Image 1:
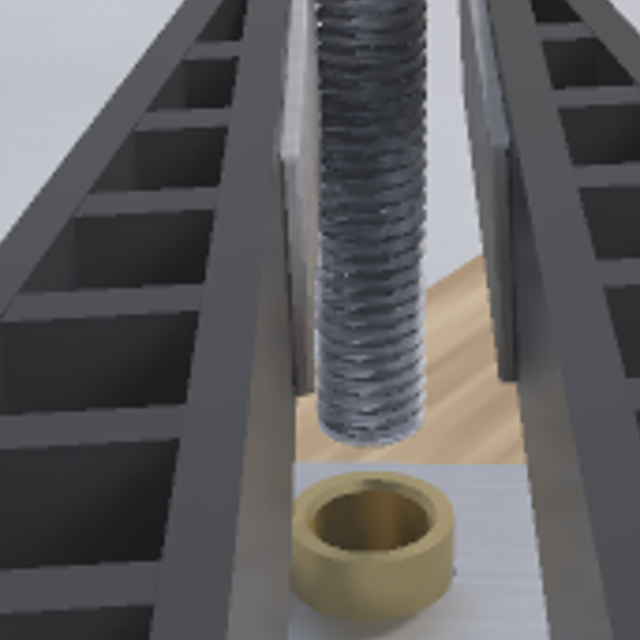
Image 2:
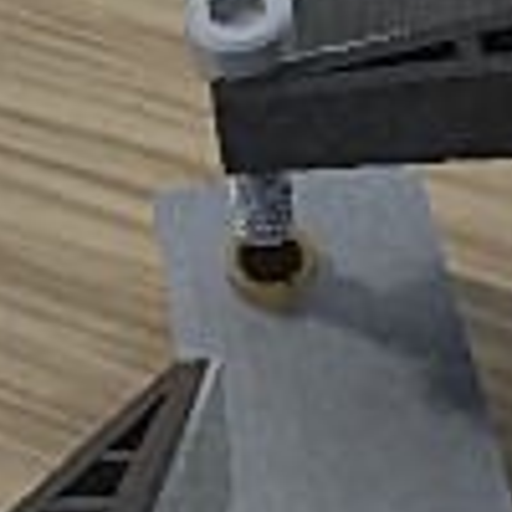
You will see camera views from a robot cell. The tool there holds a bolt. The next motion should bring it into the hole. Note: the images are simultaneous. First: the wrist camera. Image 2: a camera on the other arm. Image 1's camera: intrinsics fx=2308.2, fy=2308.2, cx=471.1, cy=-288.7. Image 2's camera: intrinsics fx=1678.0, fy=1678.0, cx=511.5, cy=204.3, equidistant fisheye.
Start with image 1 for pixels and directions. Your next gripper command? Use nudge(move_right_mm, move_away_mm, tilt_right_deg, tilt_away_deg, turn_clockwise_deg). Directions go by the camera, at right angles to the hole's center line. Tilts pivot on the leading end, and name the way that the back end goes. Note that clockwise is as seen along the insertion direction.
nudge(0.0, -0.1, 0, 0, 0)

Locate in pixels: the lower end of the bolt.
(370, 421)

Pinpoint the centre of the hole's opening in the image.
(370, 515)

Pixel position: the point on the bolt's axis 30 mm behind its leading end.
(371, 25)

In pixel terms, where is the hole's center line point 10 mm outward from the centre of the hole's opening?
(370, 389)

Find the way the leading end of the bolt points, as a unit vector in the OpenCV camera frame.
[-0.01, 0.98, 0.21]

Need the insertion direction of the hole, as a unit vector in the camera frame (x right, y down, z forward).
[-0.01, 0.98, 0.22]

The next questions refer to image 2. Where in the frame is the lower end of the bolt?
(265, 223)

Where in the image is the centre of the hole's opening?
(270, 255)

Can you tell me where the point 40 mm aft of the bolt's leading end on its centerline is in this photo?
(238, 17)

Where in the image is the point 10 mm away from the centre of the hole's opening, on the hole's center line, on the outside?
(264, 212)

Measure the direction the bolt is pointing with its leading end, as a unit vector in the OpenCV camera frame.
[-0.04, 0.59, 0.81]

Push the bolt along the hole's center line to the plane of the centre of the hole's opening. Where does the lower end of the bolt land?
(269, 255)

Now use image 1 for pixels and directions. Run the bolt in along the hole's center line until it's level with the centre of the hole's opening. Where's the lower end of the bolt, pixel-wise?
(370, 514)
